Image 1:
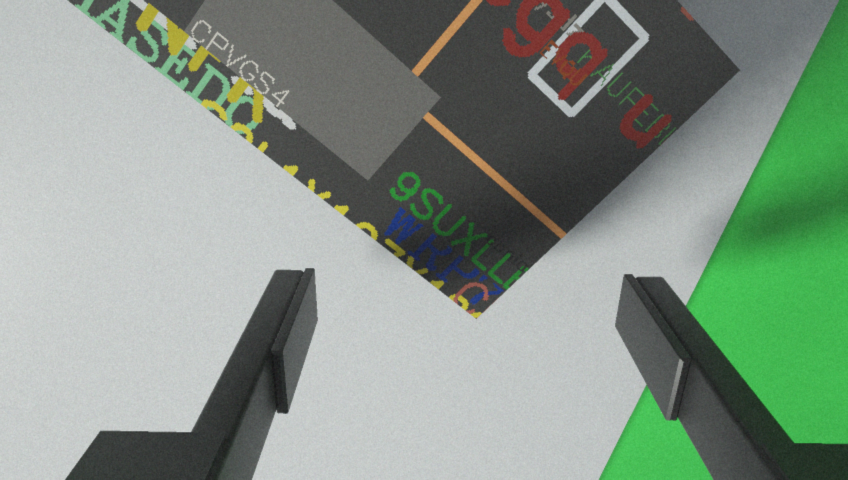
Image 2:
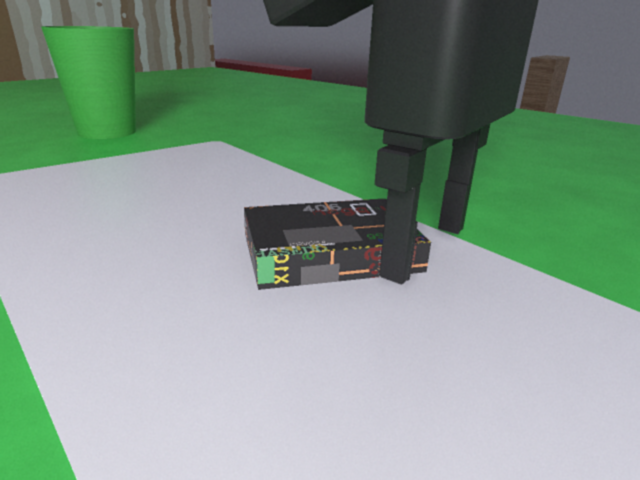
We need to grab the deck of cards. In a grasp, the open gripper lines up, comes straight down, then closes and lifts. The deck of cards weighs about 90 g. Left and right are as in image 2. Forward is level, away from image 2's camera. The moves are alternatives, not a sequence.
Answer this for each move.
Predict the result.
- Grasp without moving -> It slips out as the fingers close.
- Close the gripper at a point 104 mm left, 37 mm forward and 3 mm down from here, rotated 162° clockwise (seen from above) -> It slips out as the fingers close.
